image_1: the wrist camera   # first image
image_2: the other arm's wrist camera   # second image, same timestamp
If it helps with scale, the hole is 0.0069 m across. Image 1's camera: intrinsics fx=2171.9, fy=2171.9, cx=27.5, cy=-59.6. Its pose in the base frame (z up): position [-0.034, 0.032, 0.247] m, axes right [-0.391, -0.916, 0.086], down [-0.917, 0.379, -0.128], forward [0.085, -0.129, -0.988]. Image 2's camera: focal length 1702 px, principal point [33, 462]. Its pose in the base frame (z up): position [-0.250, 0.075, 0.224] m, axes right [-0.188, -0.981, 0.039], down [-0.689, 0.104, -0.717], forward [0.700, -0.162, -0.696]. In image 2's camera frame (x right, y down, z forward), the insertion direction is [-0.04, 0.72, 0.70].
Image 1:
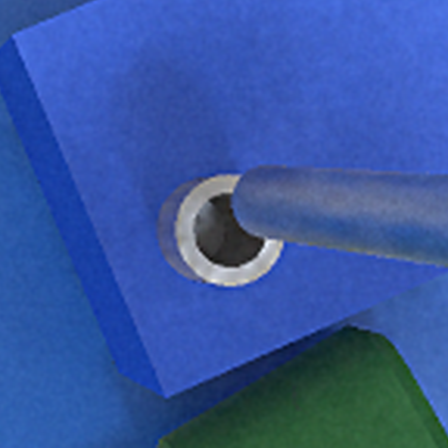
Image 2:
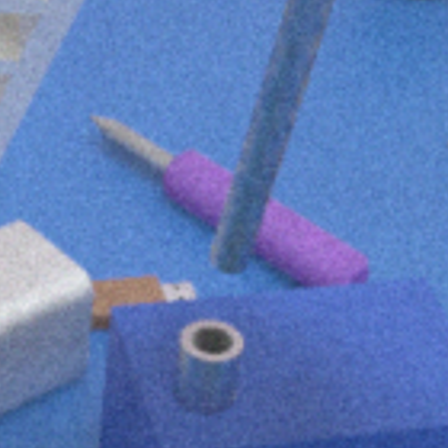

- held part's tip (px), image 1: [266, 201]
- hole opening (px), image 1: [230, 230]
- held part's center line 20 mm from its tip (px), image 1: [350, 210]
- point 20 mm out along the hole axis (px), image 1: [273, 231]
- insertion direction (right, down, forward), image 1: [-0.09, 0.13, 0.99]
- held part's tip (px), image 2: [228, 260]
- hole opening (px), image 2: [211, 340]
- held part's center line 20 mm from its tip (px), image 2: [260, 159]
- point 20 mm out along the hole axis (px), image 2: [226, 240]
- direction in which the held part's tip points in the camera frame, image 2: [-0.15, 0.66, 0.74]
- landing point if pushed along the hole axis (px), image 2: [217, 331]
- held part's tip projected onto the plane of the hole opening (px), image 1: [236, 202]
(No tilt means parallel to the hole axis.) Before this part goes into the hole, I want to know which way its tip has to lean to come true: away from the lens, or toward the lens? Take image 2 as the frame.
Toward the lens
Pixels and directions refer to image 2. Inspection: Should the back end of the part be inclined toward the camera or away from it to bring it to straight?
The back end should be inclined 3° away from the camera.
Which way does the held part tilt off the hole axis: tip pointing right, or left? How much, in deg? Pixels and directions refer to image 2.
7 deg left
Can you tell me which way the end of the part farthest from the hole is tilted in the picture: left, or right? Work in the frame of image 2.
Right
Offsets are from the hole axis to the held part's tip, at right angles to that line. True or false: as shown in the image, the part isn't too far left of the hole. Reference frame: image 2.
True
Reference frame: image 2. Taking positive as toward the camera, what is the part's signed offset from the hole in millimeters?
-2 mm
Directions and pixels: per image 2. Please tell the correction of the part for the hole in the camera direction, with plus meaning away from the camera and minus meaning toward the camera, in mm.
-2 mm
